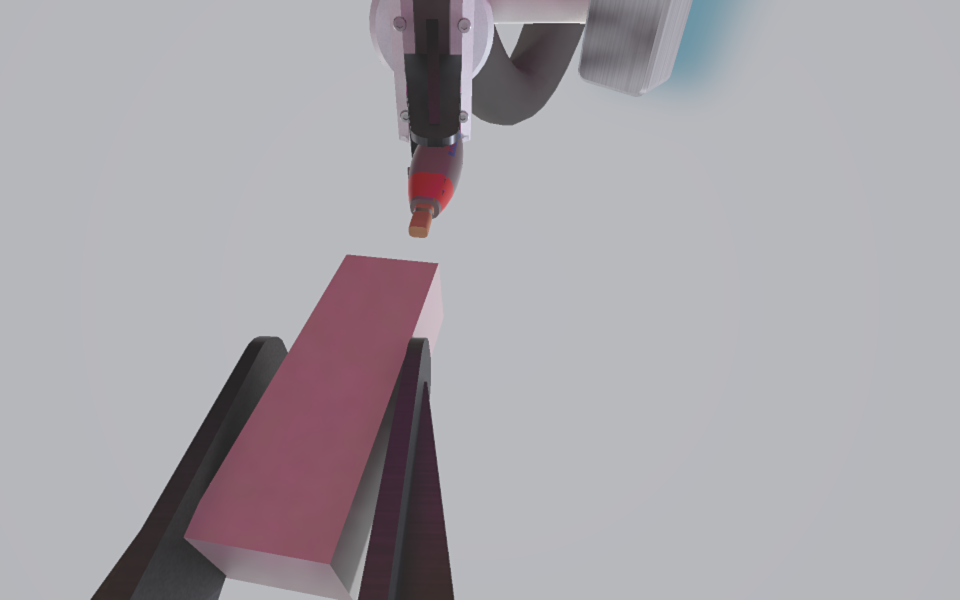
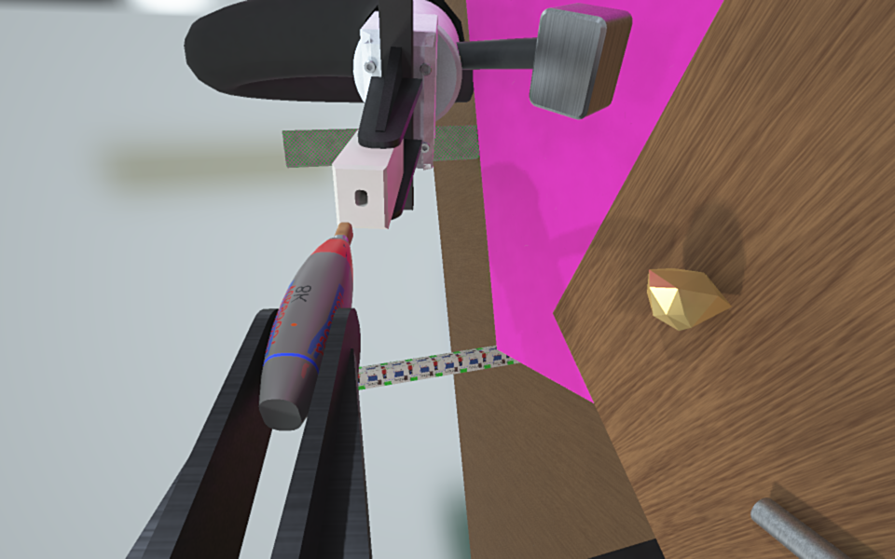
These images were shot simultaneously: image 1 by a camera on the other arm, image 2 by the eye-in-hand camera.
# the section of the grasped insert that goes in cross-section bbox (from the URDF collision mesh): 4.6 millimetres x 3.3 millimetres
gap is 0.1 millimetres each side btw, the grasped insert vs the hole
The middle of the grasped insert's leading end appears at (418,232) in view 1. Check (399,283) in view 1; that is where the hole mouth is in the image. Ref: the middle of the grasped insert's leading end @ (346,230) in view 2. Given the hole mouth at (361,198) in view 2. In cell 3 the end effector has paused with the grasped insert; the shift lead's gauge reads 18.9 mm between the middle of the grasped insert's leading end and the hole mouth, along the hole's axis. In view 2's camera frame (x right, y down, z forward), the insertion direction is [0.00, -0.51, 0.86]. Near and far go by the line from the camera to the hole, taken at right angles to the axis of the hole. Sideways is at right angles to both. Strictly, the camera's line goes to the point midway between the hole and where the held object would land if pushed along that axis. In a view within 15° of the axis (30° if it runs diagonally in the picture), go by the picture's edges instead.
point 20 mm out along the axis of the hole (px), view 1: (423,227)
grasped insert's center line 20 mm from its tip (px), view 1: (430,187)
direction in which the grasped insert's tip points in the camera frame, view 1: [-0.08, 0.69, -0.72]
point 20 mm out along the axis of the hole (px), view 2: (347,227)
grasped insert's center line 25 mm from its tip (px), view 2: (323,293)
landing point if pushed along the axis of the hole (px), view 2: (359,202)
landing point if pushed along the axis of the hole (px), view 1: (394,285)

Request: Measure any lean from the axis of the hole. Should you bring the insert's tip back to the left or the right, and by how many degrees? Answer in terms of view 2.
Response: The right, 2.7°

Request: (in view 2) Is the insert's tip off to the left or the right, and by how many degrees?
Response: The left, 2.7°

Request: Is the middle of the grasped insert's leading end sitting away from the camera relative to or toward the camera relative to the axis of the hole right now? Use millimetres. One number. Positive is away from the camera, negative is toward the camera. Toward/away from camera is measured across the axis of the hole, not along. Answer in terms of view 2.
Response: 1.3

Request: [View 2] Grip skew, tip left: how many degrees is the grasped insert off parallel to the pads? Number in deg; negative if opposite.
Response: 0.3

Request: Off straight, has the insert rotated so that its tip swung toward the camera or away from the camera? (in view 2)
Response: Toward the camera

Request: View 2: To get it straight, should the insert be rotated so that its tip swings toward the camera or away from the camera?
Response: Away from the camera
